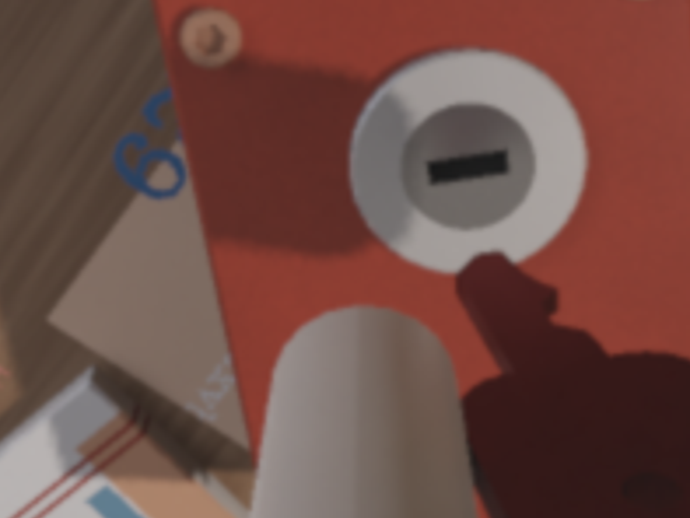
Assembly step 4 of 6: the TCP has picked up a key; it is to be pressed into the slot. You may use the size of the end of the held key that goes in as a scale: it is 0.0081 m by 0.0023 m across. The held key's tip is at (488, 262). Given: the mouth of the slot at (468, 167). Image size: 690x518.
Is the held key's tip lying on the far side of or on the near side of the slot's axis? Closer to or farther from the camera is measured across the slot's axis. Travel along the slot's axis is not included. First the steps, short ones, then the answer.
Tip at (488, 262), slot at (468, 167)
Gap along the axis ≈ 16.0 mm
Pushed straight in, it lands at (473, 202)
Its miss has a component of 35.7 px to the far side
Scale that way ≈ 8.97 px/mm
Offset = 35.7 / 8.97 = 4.0 mm
Final answer: Far side
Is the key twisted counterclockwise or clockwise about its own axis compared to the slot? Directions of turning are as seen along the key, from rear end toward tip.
Clockwise
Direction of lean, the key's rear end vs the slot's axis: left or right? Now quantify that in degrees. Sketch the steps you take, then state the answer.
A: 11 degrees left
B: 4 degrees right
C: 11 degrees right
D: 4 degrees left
Tip at (488, 262)
30 mm back along its center line: (612, 452)
If it were straight, that would be at (528, 426)
The difference has a component of 76.3 px right
At about 13.93 px/mm, that's 76.3 / 13.93 = 5.5 mm
Its rear end leans asin(5.5 / 30) = 11° that way, so its tip points left
Final answer: C
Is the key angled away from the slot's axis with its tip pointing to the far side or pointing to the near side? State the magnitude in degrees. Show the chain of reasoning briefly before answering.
If it were straight, the key would be seen about 24° from end-on
It's seen about 33° from end-on
Its rear end leans 33 - 24 = 9° to the far side, so its tip points to the near side
Final answer: 9 degrees to the near side
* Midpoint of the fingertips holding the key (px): (601, 406)
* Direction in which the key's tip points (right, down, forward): [-0.20, -0.42, 0.88]
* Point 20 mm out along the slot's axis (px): (486, 239)
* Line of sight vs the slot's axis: 19 degrees
